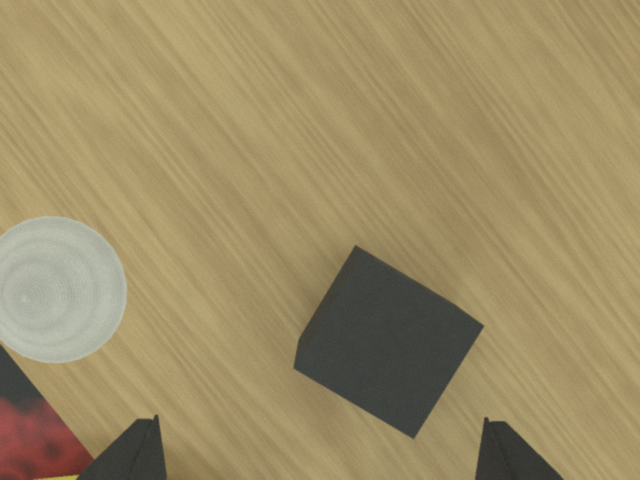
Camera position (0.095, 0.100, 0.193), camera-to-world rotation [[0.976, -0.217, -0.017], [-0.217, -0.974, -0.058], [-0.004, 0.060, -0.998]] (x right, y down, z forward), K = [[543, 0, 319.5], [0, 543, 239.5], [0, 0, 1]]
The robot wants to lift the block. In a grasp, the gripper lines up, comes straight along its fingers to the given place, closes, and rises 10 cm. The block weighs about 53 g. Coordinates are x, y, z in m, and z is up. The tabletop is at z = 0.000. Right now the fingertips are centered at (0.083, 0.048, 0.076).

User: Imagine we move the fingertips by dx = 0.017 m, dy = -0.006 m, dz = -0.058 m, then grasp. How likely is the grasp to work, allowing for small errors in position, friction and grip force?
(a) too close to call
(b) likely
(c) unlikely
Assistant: a

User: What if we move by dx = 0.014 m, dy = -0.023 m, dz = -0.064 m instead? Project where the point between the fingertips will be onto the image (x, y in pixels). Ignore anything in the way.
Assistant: (375, 420)

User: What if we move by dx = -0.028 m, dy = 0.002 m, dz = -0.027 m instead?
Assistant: (219, 419)

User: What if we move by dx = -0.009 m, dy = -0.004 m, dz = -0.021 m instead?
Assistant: (291, 434)

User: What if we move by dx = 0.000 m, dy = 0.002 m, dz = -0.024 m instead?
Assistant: (319, 400)
